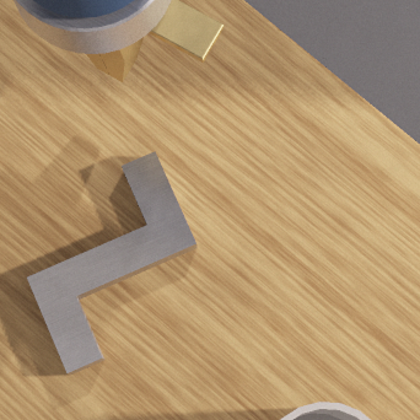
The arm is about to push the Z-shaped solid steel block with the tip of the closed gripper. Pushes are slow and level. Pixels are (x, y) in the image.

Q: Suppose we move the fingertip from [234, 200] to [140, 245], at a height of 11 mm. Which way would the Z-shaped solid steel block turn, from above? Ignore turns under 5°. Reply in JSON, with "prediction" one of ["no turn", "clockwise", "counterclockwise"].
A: {"prediction": "no turn"}
